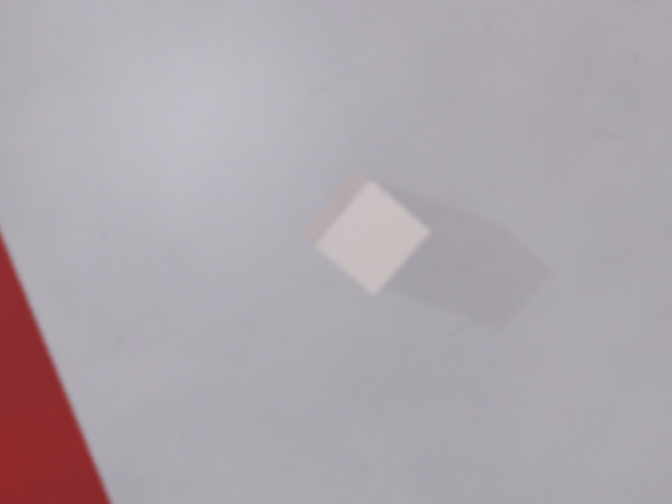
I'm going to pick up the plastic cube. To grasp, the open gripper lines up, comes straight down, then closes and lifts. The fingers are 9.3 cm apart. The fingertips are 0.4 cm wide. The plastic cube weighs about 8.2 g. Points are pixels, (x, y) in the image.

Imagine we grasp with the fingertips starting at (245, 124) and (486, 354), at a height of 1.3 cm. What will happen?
It's held firmly, and lifts cleanly.
